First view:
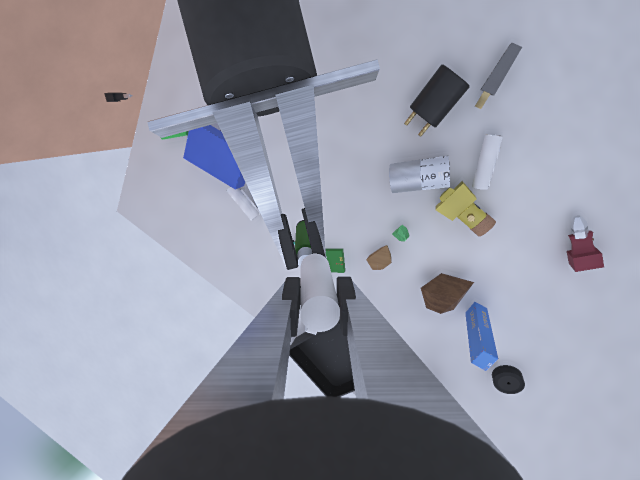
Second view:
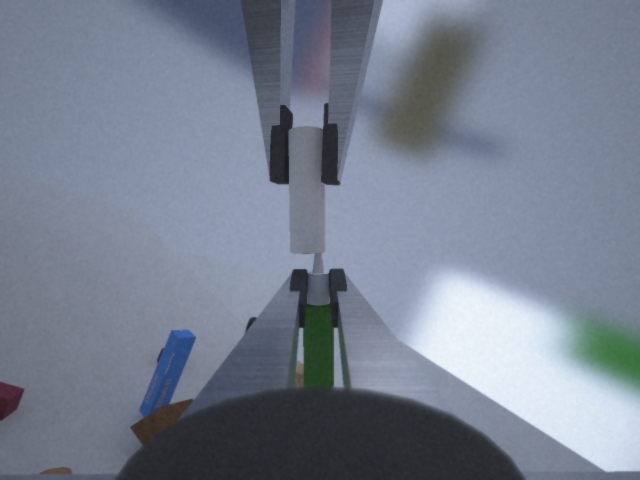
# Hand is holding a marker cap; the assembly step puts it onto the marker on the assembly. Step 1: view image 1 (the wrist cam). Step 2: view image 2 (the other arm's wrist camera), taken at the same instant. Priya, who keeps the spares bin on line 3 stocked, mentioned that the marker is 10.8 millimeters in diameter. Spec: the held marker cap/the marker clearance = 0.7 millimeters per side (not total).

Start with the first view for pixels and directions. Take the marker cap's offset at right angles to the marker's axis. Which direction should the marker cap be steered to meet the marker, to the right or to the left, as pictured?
It should be steered to the left.
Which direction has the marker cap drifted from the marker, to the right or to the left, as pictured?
It has drifted to the right.
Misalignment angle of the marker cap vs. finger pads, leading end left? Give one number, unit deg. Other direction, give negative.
3
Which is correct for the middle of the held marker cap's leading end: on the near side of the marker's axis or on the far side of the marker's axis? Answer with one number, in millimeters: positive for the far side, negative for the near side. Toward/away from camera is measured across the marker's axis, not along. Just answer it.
-0.3
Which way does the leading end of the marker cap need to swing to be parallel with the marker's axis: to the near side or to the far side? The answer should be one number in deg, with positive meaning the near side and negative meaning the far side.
0
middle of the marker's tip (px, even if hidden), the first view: x=306, y=268
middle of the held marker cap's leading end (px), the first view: x=314, y=267
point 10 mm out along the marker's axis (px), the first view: x=306, y=274
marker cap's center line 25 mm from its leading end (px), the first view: x=317, y=285
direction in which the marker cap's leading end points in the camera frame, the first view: [-0.05, -0.30, 0.95]
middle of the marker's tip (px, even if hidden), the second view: x=318, y=252
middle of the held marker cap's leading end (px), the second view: x=307, y=252
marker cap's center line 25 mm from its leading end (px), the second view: x=307, y=196
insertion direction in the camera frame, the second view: [0.01, 1.00, 0.08]
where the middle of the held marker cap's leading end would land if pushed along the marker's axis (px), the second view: x=307, y=252
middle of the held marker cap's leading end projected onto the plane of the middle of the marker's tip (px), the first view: x=314, y=267
